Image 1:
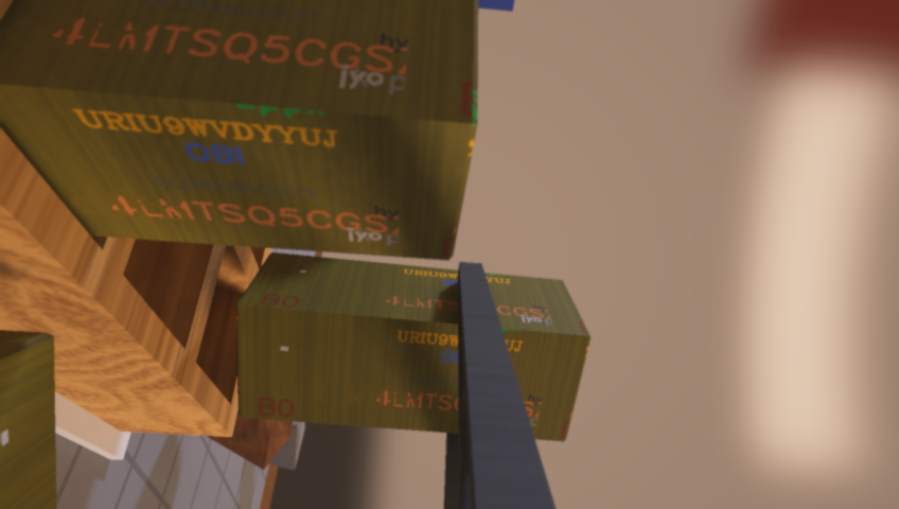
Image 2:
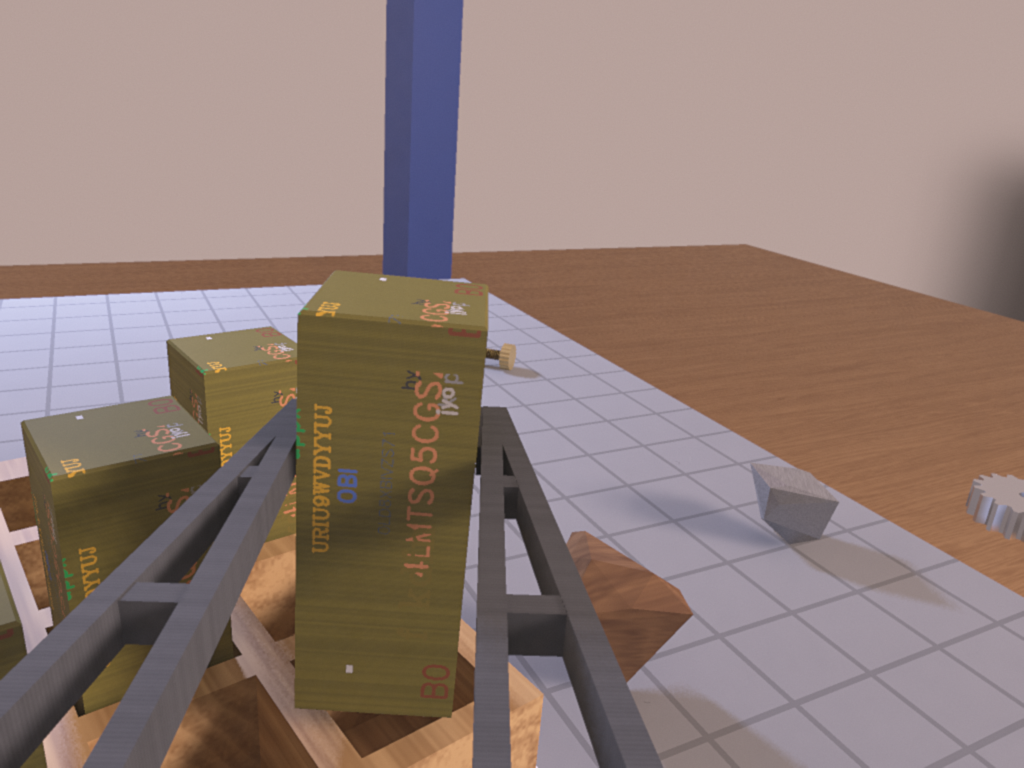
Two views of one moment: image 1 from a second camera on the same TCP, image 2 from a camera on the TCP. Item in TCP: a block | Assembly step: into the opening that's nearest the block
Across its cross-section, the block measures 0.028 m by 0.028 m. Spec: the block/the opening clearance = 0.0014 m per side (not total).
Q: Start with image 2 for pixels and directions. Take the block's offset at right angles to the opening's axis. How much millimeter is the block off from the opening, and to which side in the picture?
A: 1.8 mm to the left
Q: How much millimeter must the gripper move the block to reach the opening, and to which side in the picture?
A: 1.8 mm to the right
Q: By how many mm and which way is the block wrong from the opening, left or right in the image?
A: 1.8 mm left
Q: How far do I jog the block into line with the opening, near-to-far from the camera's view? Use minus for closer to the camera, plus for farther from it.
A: +4.5 mm
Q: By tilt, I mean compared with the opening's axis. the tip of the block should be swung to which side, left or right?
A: right
